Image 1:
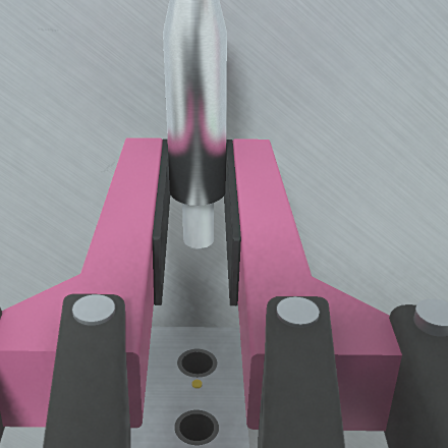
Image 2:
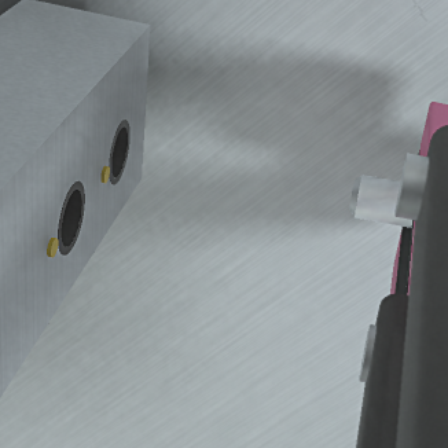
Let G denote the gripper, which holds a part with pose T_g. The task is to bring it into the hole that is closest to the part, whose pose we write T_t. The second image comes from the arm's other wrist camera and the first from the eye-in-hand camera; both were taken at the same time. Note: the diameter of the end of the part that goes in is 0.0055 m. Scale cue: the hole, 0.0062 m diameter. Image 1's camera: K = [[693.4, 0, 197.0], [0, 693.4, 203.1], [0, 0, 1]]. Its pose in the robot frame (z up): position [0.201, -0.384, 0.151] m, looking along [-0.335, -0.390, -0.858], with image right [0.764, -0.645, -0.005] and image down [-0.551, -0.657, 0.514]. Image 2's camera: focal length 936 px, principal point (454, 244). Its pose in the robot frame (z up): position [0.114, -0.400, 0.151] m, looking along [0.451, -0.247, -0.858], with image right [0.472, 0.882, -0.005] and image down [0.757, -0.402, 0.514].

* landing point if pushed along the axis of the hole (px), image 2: (121, 149)
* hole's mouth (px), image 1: (197, 362)
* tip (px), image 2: (352, 195)
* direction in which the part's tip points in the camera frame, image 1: [0.02, 0.85, 0.52]
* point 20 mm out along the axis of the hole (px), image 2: (284, 184)

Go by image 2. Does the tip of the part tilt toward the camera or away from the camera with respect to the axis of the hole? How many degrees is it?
away, 1°
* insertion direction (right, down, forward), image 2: [-0.98, -0.19, -0.11]
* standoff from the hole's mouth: 28.4 mm
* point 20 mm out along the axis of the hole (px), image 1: (198, 283)

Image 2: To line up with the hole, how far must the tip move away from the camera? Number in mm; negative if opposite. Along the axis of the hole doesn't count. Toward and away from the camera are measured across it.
-0.7

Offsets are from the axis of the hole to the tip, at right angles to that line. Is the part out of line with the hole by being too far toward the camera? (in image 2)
No
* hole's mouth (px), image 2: (119, 152)
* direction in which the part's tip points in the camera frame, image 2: [-0.98, -0.17, -0.08]
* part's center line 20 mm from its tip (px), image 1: (196, 143)
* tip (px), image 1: (198, 243)

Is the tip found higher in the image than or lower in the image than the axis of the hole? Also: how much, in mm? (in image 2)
higher, 0.4 mm
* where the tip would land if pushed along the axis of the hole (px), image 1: (197, 360)

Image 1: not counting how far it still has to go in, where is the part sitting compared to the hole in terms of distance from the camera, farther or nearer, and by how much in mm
farther, 0.8 mm

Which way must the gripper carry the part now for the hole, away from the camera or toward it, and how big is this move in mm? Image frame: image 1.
Toward the camera, 0.8 mm.
